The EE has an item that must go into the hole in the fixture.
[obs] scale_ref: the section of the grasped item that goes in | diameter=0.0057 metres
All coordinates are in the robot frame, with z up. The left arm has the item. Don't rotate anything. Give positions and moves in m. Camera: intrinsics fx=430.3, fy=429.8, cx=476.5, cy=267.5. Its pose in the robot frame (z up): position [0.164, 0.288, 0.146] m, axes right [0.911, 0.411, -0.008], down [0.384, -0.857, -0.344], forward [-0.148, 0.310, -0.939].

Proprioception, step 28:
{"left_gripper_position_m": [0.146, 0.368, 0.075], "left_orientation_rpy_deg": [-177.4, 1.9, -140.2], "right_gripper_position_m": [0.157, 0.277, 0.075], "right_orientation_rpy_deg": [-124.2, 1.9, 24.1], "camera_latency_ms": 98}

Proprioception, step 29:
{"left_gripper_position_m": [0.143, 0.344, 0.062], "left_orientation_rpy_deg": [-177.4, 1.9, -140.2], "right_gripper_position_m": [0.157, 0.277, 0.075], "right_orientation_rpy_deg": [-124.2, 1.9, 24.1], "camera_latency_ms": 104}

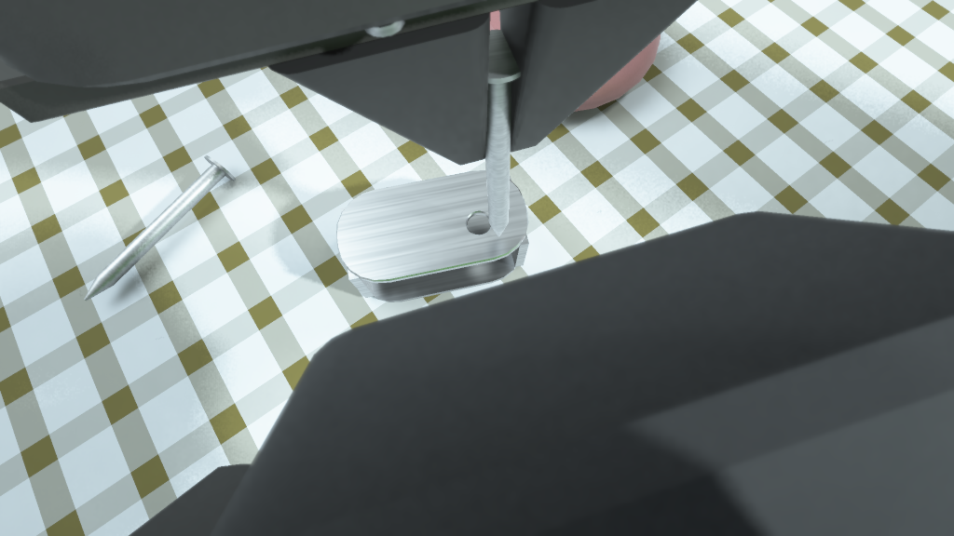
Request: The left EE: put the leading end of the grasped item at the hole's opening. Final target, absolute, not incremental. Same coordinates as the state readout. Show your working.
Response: Now at [0.143, 0.344, 0.062]
Move by [-0.008, 0.002, -0.002]
x: 0.143 - 0.008 = 0.135
y: 0.344 + 0.002 = 0.346
z: 0.062 - 0.002 = 0.060
So: [0.135, 0.346, 0.060]
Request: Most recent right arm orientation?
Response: [-124.2, 1.9, 24.1]
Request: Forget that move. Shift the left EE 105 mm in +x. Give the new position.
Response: [0.248, 0.344, 0.062]
